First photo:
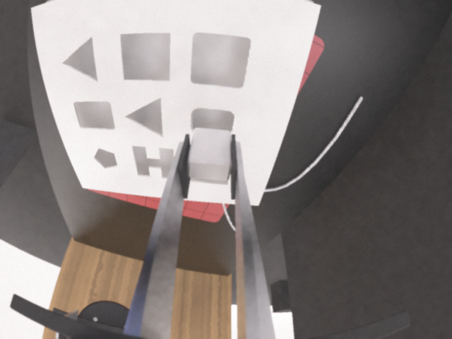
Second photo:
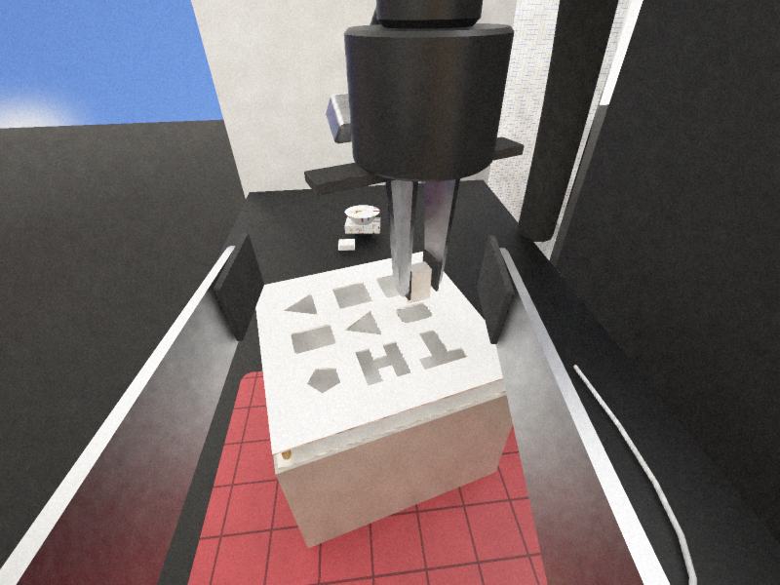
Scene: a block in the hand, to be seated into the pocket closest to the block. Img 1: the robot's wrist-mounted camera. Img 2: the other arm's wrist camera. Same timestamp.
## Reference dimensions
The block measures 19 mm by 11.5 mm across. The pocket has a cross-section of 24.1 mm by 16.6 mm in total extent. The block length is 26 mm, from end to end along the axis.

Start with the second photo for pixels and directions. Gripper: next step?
It's lined up and straight, so guide it straight in.

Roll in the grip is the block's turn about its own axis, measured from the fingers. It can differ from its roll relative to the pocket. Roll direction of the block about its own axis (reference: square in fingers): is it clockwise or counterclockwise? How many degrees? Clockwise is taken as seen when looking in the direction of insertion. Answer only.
clockwise, 6 deg

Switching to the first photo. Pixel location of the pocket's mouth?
x=212, y=122

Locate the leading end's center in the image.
x=211, y=137

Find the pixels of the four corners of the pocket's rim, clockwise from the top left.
x=192, y=108, x=235, y=112, x=231, y=136, x=191, y=132

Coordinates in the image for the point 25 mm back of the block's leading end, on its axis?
x=209, y=170

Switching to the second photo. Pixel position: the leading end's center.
x=415, y=297

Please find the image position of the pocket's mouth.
x=414, y=312

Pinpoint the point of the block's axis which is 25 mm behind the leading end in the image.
x=416, y=268

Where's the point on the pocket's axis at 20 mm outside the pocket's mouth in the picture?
x=415, y=291

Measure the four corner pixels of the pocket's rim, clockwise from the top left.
x=395, y=309, x=424, y=301, x=434, y=315, x=403, y=323

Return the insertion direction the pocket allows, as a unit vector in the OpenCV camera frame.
[0.01, 0.79, 0.62]

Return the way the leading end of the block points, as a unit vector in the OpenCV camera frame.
[0.01, 0.79, 0.62]

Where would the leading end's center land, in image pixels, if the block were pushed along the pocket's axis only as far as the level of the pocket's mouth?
x=414, y=312

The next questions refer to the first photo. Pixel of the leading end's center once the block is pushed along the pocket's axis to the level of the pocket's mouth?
x=212, y=122
